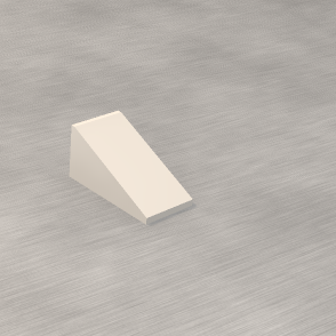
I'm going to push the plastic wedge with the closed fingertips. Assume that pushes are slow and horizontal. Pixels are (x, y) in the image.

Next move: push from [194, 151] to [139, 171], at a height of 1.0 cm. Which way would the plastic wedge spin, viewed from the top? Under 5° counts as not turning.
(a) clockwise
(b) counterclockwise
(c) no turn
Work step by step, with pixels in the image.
In the image, it goes mostly left.
The center of mass is at [120, 166].
The push's line passes below the center of mass.
Pushing left, below the center of mass, turns it clockwise.
Answer: a
